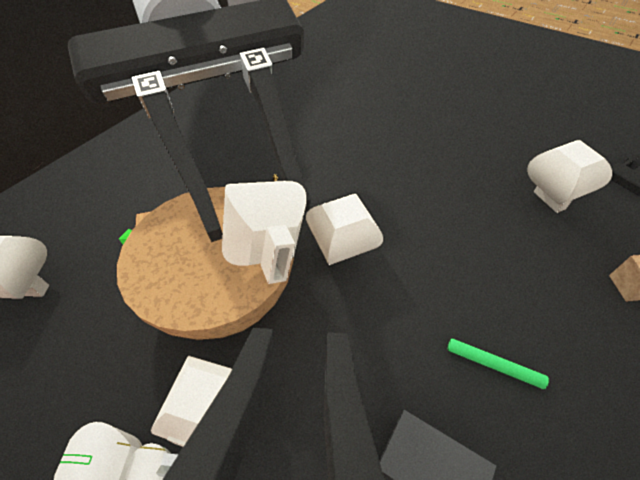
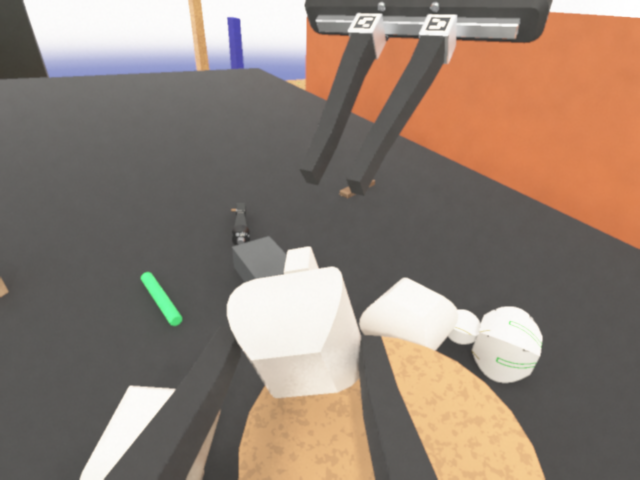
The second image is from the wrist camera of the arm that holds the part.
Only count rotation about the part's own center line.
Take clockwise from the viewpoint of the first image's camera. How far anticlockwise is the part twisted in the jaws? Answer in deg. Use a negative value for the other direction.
-17
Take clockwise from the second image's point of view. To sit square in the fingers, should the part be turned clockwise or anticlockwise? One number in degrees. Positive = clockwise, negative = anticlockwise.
17
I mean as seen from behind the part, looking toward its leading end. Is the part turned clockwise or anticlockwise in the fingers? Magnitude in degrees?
anticlockwise, 17°
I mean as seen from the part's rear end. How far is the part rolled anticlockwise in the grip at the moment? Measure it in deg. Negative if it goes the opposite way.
17
